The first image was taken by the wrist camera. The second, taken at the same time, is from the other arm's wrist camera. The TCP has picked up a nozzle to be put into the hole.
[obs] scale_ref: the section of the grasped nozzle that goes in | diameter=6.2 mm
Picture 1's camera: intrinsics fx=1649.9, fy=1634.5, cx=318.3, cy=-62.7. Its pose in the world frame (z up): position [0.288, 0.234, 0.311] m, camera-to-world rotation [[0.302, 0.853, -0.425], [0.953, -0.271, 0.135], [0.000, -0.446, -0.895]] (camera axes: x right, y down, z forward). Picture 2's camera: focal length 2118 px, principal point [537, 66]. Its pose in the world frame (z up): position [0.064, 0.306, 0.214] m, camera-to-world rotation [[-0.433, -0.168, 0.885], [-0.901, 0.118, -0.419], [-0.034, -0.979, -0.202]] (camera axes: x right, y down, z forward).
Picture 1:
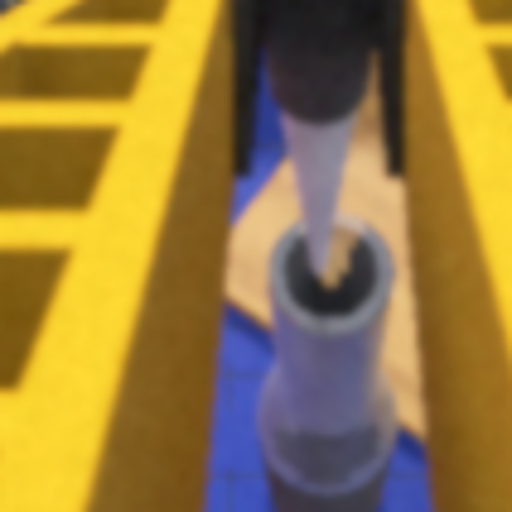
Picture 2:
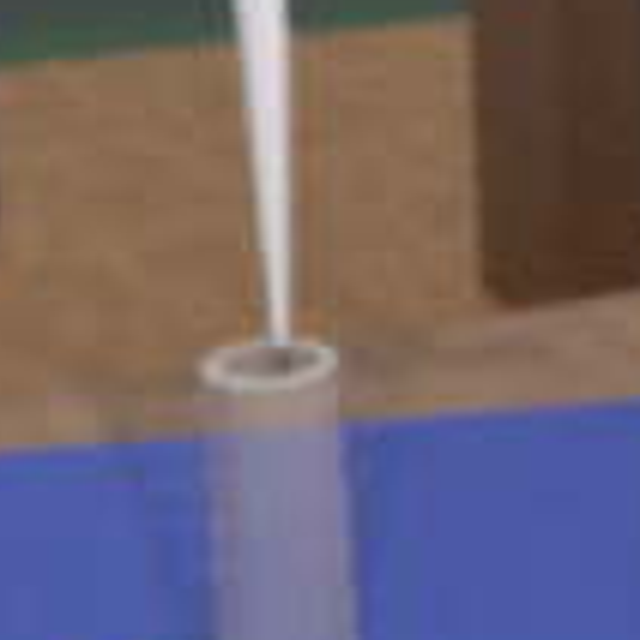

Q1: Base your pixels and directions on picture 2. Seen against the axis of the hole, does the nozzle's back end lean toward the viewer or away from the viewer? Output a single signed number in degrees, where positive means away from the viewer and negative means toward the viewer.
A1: 0

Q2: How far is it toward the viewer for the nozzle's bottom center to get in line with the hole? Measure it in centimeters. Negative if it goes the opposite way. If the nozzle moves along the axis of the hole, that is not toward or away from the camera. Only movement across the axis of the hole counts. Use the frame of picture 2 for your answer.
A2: +0.01
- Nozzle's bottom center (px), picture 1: [318, 268]
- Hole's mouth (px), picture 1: [331, 271]
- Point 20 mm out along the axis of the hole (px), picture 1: [332, 213]
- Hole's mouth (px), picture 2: [269, 361]
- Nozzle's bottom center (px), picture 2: [281, 345]
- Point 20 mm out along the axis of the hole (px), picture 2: [256, 157]
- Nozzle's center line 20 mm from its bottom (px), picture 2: [269, 140]
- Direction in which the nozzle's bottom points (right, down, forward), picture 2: [0.03, 0.98, 0.20]
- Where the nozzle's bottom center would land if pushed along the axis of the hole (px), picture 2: [282, 360]
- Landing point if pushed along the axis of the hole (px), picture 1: [318, 272]
